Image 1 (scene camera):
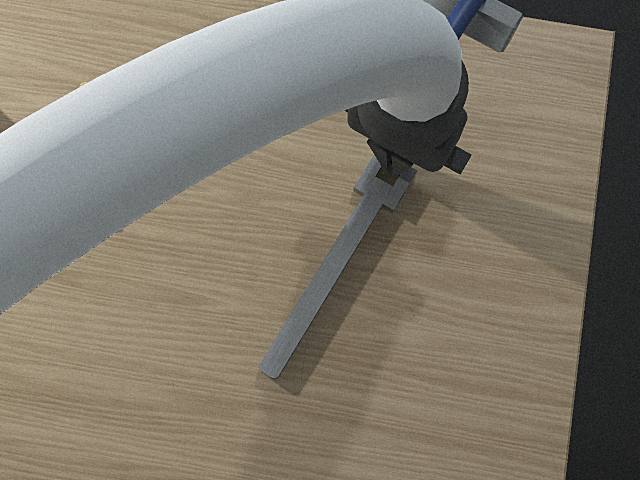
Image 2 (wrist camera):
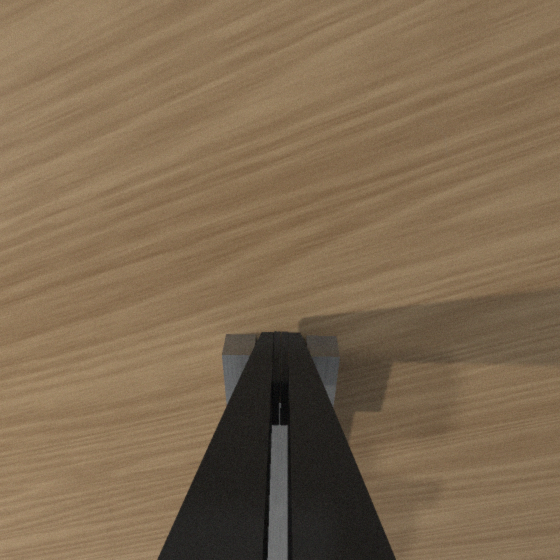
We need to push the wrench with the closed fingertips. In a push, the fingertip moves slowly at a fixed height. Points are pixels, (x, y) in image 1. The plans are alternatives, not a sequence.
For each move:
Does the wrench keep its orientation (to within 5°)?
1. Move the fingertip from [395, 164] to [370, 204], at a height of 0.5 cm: Yes.
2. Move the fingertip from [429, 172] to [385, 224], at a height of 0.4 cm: Yes.
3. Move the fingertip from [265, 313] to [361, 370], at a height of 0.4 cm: No.
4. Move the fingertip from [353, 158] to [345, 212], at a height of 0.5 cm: Yes.
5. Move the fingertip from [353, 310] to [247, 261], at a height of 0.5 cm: No.
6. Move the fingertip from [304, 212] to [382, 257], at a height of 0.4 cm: No.
